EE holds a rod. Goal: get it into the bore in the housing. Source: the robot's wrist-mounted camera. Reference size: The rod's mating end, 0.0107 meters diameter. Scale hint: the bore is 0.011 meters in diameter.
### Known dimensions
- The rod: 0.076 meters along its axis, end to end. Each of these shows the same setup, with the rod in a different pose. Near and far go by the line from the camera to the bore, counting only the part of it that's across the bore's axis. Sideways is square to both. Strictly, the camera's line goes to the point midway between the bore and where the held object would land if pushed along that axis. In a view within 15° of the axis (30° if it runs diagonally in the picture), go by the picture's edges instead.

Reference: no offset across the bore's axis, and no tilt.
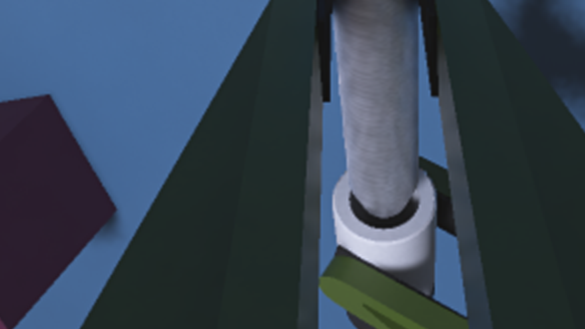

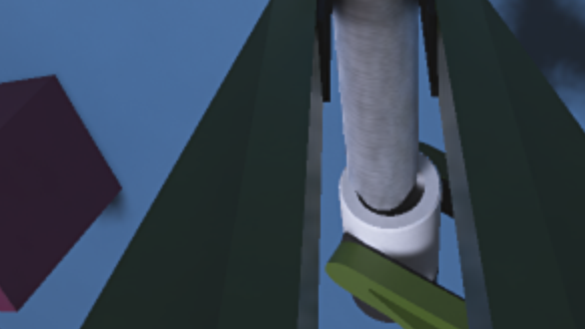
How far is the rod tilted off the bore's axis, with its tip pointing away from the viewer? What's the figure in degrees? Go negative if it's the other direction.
0
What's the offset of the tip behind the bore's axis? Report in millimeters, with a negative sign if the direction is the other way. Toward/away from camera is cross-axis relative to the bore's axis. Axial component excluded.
-1.8
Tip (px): (384, 190)
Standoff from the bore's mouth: 1.9 mm

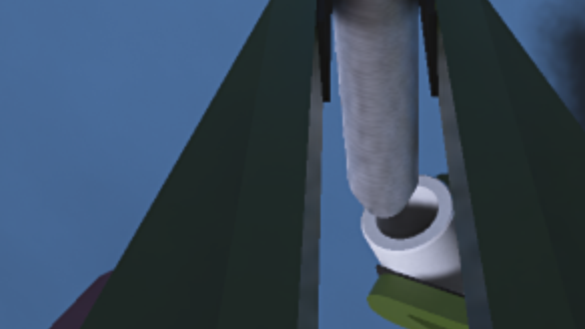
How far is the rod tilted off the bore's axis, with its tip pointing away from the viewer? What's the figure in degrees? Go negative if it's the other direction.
14
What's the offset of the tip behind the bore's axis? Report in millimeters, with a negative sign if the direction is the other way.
-5.5
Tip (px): (384, 197)
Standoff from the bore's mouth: 12.2 mm

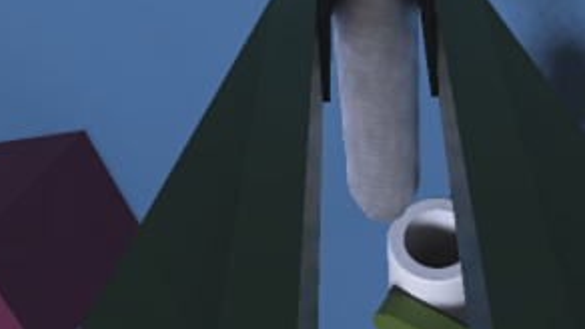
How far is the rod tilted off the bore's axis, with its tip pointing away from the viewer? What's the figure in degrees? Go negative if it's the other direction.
0
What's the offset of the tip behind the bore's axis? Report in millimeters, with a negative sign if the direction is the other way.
0.8
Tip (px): (384, 203)
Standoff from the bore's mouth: 10.4 mm

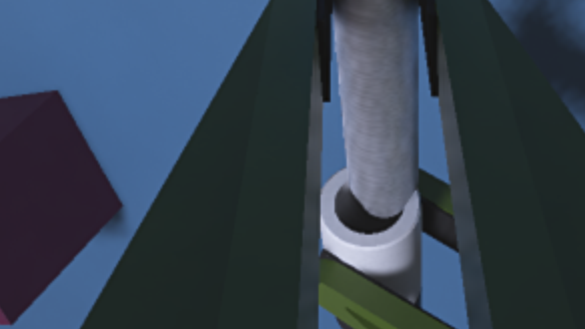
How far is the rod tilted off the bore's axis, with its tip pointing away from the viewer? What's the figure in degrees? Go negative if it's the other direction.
0
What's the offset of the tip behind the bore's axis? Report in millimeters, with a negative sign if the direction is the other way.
-0.2
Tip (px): (384, 197)
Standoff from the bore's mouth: 1.8 mm

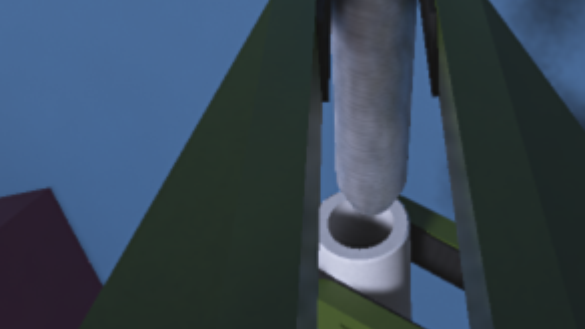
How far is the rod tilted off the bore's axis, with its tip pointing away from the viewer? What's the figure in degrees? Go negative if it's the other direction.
10
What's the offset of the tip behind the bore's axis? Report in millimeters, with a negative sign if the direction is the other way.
-4.5
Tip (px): (371, 195)
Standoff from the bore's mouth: 12.5 mm

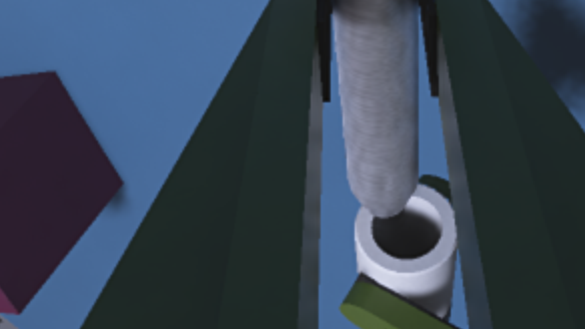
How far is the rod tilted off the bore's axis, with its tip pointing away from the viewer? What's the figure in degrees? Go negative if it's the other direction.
-4
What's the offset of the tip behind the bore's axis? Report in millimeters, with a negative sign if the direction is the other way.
4.4
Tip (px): (384, 197)
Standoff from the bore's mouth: 1.7 mm

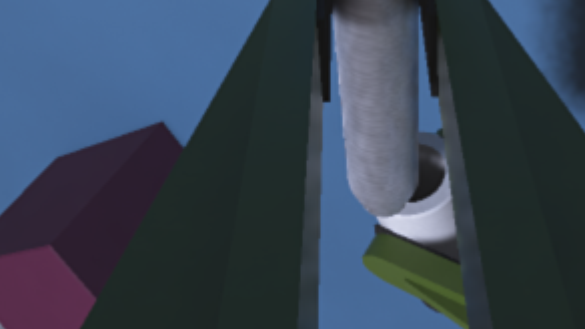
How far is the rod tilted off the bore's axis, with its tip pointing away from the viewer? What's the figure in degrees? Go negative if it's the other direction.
5
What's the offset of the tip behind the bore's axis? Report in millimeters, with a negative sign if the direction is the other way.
-3.4
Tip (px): (384, 197)
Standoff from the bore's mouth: 1.9 mm
